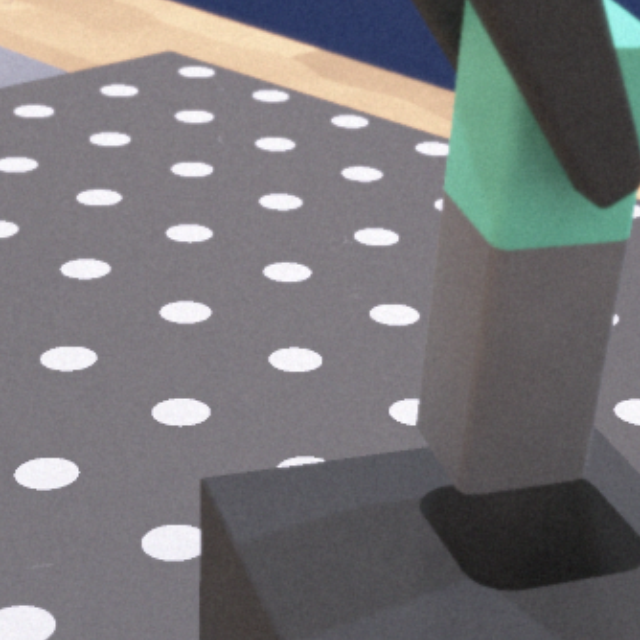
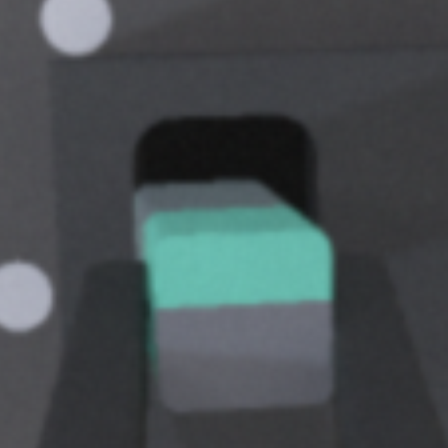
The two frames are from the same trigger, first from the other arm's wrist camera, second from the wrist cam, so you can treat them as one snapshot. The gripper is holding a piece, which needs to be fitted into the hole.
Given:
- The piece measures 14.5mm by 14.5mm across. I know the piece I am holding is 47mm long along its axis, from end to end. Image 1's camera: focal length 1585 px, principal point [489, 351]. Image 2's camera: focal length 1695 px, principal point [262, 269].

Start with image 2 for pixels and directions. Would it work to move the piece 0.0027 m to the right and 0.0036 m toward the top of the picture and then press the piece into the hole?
Not yet. Tilt the piece's back end 5° to the left, pivoting on its tip. Then make that move, and guide it straight in.
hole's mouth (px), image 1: [532, 527]
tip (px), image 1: [499, 448]
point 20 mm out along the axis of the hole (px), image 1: [551, 360]
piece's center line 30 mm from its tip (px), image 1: [538, 189]
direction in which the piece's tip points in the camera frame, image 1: [-0.12, 0.86, 0.50]
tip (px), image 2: [202, 250]
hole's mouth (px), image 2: [226, 208]
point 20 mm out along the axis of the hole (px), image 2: [226, 229]
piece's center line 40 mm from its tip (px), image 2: [237, 307]
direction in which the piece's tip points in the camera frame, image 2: [-0.11, -0.13, 0.98]
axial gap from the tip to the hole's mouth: 0.0087 m
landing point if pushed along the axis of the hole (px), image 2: [203, 240]
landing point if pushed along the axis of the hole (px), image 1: [492, 518]
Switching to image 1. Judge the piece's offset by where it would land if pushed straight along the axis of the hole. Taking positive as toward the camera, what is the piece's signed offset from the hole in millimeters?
-0.9 mm
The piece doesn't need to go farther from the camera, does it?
No, it doesn't.
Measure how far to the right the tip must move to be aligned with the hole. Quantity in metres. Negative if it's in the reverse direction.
0.0044
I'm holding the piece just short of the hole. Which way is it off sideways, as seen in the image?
Left.
